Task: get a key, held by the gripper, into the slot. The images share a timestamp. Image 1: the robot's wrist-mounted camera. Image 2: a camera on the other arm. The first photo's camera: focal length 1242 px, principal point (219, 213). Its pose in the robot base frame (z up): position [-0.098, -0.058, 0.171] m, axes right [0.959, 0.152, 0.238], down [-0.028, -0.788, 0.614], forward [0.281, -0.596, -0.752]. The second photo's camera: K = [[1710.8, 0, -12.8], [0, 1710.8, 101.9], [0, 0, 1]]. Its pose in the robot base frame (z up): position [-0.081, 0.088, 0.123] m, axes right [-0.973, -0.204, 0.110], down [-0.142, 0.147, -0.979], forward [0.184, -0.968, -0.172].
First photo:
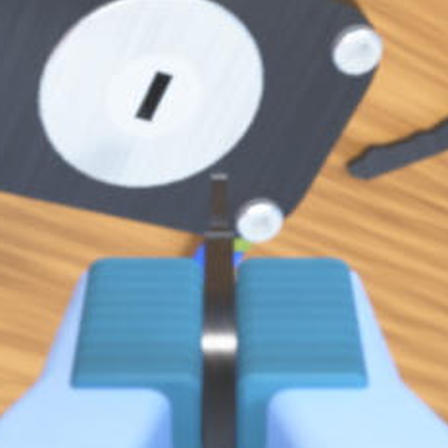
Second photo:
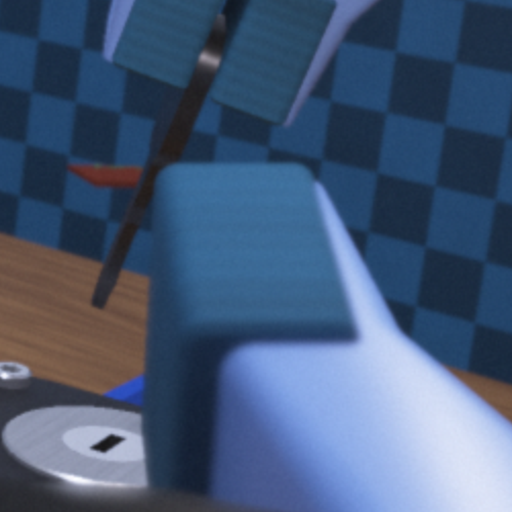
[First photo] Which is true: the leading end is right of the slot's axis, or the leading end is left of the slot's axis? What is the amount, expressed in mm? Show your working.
Leading end at (219, 181), slot at (153, 96)
Gap along the axis ≈ 20.4 mm
Pushed straight in, it lands at (183, 91)
Its miss has a component of 29.4 px right
Scale that way ≈ 7.47 px/mm
Offset = 29.4 / 7.47 = 3.9 mm
Final answer: right, 3.9 mm
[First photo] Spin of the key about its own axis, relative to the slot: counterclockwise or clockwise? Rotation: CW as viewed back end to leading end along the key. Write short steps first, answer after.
Across its leading end, its midline runs from (211, 181) to (226, 181)
Matched to the slot, that would run from (212, 178) to (226, 184)
So it's rolled about 25° counterclockwise
Final answer: counterclockwise
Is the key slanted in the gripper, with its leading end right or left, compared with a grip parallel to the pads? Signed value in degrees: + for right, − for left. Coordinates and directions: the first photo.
0
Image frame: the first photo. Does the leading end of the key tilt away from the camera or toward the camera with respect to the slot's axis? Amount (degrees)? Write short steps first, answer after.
Leading end at (219, 181)
30 mm back along its center line: (219, 324)
If it were straight, that would be at (288, 354)
The difference has a component of 43.1 px toward the camera
At about 6.68 px/mm, that's 43.1 / 6.68 = 6.5 mm
Its back end leans asin(6.5 / 30) = 13° that way, so its leading end points away from the camera
Final answer: away, 13°
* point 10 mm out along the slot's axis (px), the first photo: (169, 139)
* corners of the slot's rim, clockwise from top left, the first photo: (156, 69), (174, 74), (150, 122), (133, 118)
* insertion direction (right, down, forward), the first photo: [-0.24, -0.61, 0.75]
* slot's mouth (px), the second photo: (107, 443)
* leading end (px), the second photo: (97, 304)
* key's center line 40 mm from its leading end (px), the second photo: (202, 51)
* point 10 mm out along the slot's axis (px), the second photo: (116, 377)
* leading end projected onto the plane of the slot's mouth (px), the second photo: (80, 440)
